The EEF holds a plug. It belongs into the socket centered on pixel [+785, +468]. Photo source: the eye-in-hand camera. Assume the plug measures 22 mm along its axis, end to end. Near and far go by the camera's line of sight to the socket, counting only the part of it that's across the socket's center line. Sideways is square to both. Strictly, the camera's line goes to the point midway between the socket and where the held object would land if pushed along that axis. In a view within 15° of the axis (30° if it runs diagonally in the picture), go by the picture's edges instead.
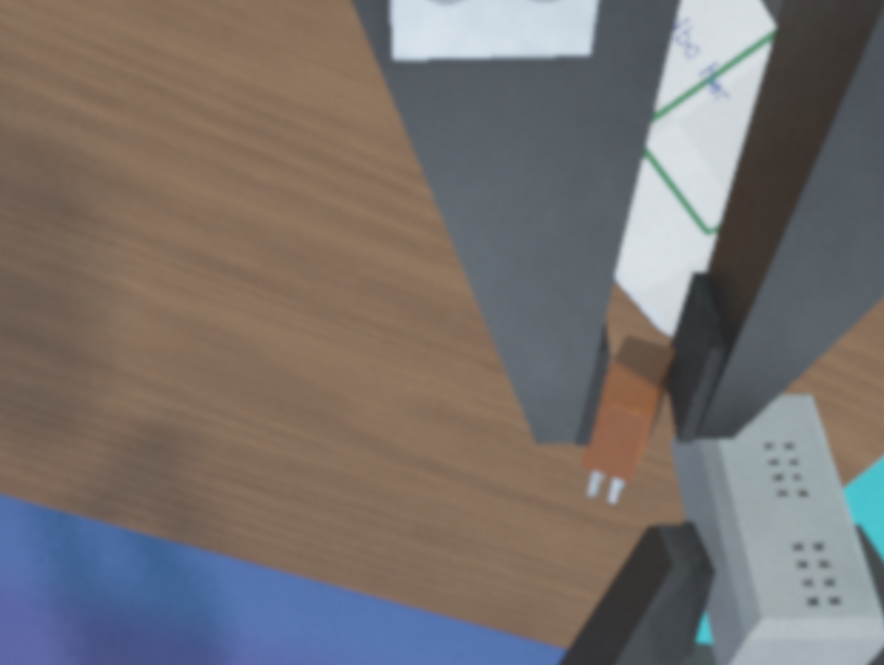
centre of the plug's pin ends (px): (613, 473)
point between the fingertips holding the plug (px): (627, 406)
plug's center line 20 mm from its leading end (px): (634, 384)
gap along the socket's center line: 0.0025 m
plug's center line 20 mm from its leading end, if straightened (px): (640, 385)
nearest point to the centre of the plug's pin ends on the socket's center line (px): (790, 458)
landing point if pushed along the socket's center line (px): (610, 483)
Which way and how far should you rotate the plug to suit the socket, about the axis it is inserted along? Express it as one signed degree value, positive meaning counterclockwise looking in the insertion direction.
+26°
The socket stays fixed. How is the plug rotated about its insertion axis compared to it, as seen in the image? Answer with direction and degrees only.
clockwise 26 degrees
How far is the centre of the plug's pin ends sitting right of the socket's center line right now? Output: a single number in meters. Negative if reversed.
-0.0258
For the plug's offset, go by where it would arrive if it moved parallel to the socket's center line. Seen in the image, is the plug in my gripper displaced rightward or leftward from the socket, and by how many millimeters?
Leftward, 25.8 mm
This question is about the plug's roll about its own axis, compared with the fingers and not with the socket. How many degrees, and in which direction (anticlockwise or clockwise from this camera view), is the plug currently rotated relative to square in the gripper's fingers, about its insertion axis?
26°, clockwise
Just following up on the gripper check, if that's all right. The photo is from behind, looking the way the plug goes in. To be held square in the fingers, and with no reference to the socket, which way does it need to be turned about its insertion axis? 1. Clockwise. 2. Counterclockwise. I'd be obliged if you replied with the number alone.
2
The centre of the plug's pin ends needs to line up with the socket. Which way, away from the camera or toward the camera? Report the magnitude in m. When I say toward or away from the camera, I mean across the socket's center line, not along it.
away, 0.0169 m
